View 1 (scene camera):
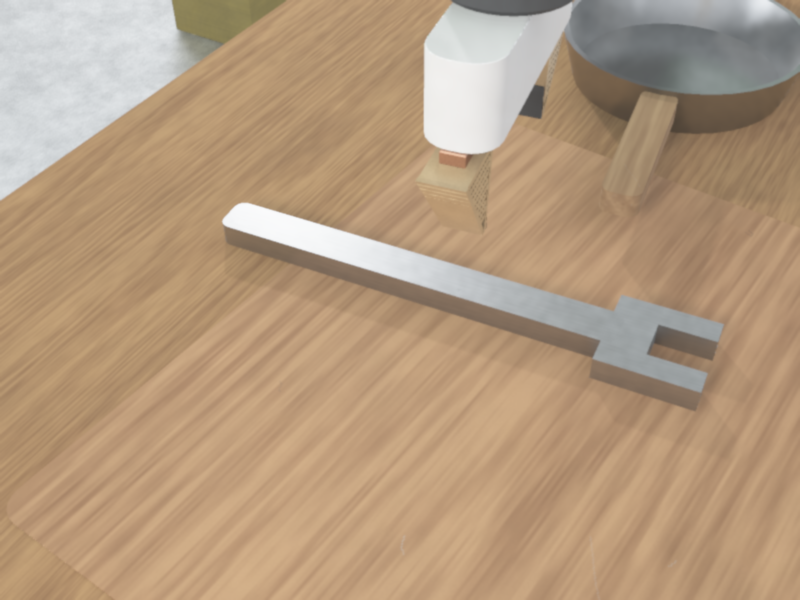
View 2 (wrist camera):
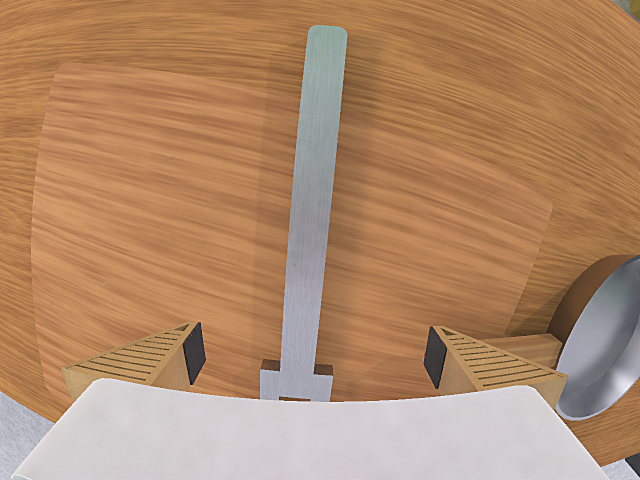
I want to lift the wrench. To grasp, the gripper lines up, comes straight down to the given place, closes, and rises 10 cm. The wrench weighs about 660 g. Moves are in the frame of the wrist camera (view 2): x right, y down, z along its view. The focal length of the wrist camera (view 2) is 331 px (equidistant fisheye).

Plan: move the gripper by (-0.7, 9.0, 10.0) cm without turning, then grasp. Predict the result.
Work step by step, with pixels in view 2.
Open fingertips: (248, 413) and (367, 416)
Their height above the table: 0.5 cm
Way in: clear.
The fingers overlap it by 0.8 cm from their tips.
Width at the pads: 4.8 cm
Once gripped, the pads press on it head-on.
Weight: about 660 g
Center of mass: (305, 271), 11.5 cm horizontally from the middle of where it's gripped
That's more twist than the pads can resist.
Answer: It swings in the fingers, since they grip too far from its center of mass.

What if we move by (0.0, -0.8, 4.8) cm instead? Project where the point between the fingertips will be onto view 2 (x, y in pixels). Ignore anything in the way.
(316, 303)

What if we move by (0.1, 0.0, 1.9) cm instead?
(318, 333)

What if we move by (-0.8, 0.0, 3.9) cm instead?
(300, 322)

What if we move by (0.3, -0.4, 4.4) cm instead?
(322, 313)
